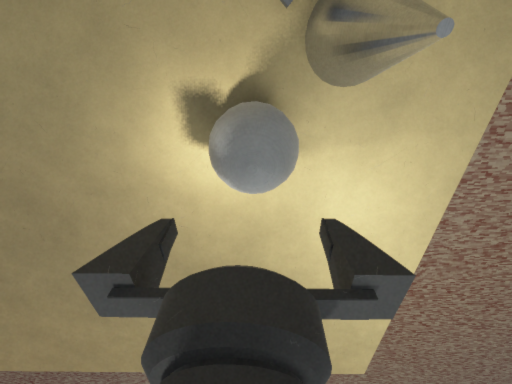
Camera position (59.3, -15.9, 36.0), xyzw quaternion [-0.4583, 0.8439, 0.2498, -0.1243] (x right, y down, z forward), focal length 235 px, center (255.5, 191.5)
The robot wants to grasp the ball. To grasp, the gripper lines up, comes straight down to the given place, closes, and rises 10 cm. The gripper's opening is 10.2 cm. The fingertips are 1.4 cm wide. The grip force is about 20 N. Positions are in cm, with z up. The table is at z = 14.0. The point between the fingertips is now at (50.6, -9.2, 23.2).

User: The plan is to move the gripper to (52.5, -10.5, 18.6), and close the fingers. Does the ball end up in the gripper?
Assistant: Yes.

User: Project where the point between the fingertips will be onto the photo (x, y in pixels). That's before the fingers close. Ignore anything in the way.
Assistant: (250, 167)

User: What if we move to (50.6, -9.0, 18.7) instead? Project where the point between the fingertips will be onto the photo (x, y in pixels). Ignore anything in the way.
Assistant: (248, 192)

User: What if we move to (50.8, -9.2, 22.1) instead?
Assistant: (247, 214)

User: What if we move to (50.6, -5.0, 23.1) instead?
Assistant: (203, 246)

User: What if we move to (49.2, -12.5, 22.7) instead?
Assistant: (298, 214)

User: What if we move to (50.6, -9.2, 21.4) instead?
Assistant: (248, 210)

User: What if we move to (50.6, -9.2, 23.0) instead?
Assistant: (247, 223)

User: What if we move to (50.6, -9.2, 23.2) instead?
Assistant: (247, 225)
